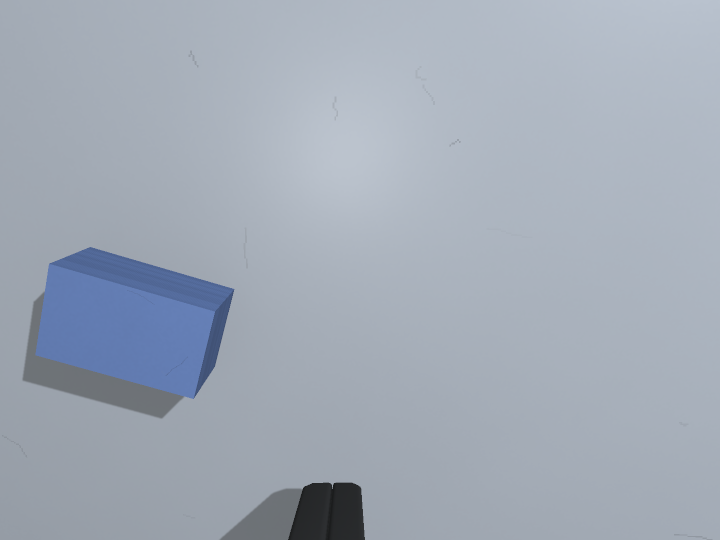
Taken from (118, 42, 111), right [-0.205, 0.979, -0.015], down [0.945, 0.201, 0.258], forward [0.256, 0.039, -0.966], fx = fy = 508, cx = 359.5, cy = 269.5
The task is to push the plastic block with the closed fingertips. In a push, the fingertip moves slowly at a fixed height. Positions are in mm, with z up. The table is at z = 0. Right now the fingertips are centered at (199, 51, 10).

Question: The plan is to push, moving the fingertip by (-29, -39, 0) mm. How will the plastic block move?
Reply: It slides along with almost no turn.
